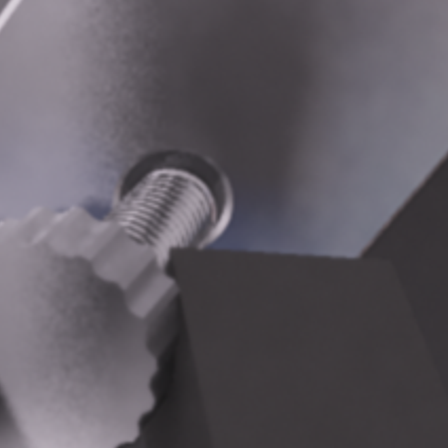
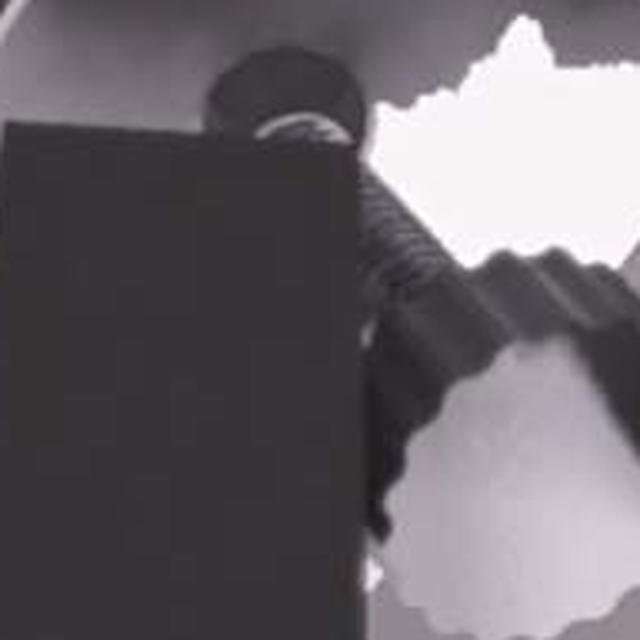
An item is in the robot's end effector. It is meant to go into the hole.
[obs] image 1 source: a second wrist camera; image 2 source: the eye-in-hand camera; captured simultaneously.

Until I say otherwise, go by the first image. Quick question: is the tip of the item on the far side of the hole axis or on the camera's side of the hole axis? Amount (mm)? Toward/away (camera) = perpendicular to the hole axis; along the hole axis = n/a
camera's side, 1 mm
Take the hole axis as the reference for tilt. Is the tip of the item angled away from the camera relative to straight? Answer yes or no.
yes
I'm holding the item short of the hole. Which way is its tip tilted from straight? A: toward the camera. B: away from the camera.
B
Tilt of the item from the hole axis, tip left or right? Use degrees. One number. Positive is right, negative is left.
+19
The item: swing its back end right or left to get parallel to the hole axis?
right
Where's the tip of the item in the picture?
(175, 209)
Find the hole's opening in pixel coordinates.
(172, 202)
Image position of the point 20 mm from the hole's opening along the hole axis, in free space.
(176, 341)
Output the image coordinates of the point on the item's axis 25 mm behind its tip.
(37, 358)
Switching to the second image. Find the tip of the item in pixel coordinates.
(289, 172)
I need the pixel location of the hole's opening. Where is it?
(286, 127)
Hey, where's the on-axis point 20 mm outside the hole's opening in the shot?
(324, 361)
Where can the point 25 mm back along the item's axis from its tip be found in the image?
(556, 484)
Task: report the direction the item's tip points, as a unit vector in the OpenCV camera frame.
[-0.42, -0.53, 0.73]
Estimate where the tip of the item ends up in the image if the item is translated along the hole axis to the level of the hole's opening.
(284, 143)
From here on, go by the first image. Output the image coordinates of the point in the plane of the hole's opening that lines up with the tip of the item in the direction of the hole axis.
(174, 192)
